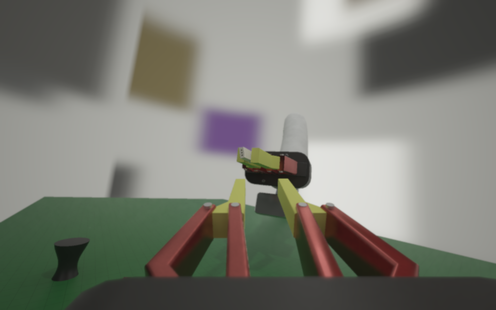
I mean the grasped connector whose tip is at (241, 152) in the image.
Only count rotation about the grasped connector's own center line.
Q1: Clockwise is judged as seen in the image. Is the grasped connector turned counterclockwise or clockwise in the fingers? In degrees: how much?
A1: counterclockwise, 13.6°
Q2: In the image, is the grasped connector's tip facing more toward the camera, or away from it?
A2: toward
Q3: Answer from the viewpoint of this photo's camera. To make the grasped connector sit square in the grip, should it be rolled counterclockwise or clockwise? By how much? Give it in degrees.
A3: clockwise, 13.6°
